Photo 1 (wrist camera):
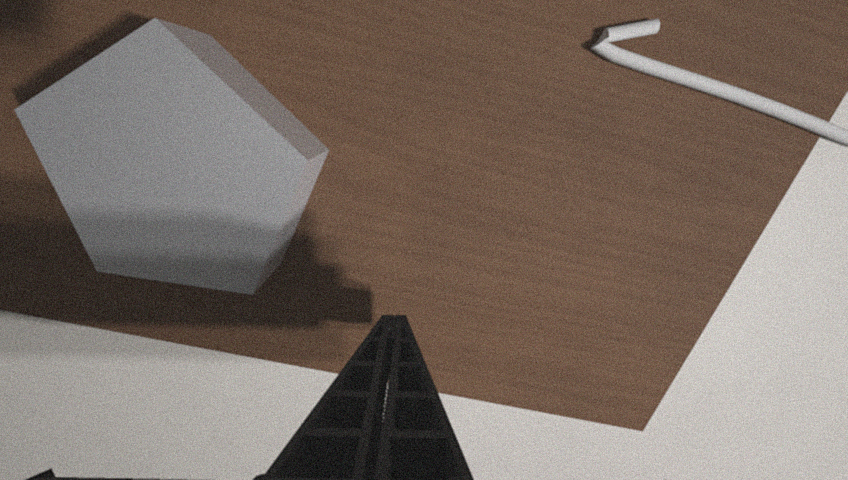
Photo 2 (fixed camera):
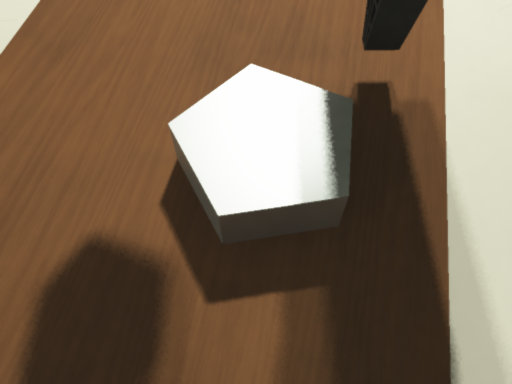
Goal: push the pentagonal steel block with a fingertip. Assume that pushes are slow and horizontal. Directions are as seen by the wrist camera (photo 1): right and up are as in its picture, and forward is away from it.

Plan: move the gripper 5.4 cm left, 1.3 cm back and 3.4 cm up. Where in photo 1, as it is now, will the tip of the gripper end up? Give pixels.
[236, 247]

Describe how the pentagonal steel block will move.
It slides, and turns clockwise by about 10° (seen from above).

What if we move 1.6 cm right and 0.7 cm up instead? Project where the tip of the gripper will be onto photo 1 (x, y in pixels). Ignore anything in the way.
[436, 315]
